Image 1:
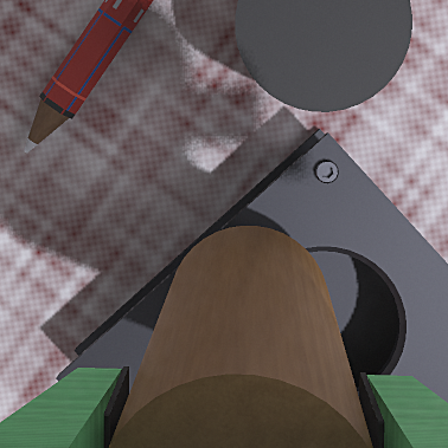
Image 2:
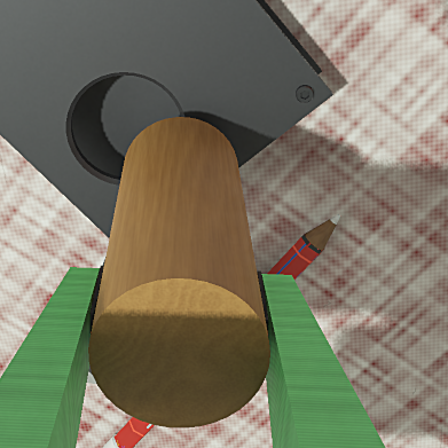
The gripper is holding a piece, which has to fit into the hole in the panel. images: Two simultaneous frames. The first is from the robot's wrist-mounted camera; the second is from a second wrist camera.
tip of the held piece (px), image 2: (180, 172)
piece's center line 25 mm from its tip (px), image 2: (180, 211)
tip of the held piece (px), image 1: (248, 303)
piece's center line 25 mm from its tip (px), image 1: (247, 343)
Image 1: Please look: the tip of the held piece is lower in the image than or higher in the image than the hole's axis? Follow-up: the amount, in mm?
higher, 7.2 mm
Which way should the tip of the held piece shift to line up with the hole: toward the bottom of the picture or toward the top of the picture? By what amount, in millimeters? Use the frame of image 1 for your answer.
down, 7.2 mm
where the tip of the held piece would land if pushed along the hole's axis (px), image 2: (181, 156)
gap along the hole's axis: 10.5 mm
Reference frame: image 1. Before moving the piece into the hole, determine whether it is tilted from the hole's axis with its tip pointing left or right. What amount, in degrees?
right, 1 degree
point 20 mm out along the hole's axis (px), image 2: (119, 160)
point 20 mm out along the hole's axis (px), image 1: (333, 354)
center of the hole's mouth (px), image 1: (323, 327)
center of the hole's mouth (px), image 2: (126, 131)
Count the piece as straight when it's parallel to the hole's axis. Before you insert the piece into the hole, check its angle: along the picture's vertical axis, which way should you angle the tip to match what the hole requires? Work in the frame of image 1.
Down
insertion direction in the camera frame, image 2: [0.05, -0.47, 0.88]
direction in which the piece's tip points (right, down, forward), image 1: [0.07, -0.12, 0.99]
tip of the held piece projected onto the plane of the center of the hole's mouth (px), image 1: (248, 291)
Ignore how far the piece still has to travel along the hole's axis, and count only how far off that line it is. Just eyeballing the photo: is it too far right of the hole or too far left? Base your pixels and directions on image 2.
It's too far right.
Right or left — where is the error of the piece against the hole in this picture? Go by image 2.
Right
